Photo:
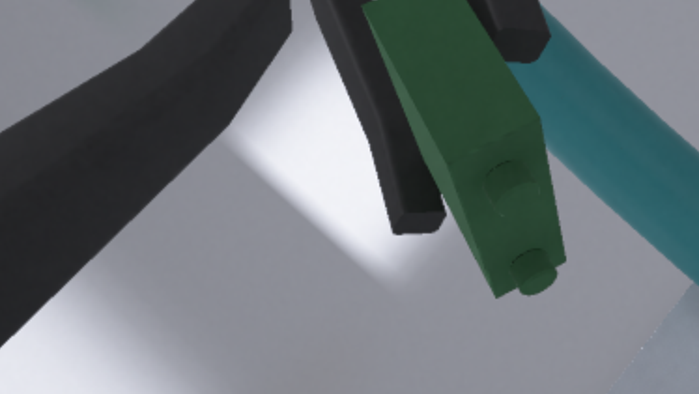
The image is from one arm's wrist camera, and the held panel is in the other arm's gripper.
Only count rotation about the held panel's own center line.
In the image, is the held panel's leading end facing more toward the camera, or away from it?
Toward
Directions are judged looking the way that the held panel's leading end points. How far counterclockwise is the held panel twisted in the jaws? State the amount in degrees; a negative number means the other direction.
-30
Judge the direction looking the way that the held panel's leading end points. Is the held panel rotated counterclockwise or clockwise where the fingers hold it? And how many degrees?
Clockwise, 30 degrees
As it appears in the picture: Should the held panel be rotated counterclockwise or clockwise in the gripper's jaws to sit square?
Clockwise
